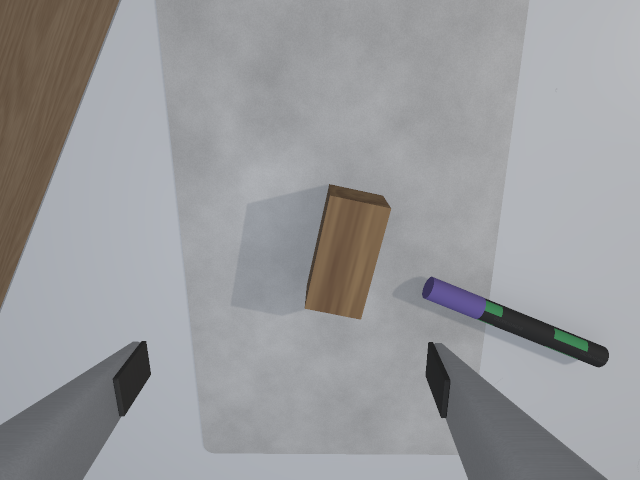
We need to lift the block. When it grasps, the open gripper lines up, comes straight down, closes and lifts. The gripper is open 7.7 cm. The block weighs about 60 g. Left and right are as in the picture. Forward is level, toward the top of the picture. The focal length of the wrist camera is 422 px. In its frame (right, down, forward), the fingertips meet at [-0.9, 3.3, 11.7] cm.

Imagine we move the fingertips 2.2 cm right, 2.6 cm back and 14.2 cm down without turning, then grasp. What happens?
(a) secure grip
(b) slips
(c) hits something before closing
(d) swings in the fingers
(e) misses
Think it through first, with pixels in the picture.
Open fingertips: [280, 261] and [405, 262]
Their height above the table: 3.3 cm
Way in: clear.
The fingers overlap it by 0.4 cm from their tips.
Width at the pads: 3.9 cm
Once gripped, the pads press on it about 10° from head-on.
Weight: about 60 g
Center of mass: [344, 250], 0.2 cm horizontally from the middle of where it's gripped
The pads can hold that.
Answer: a
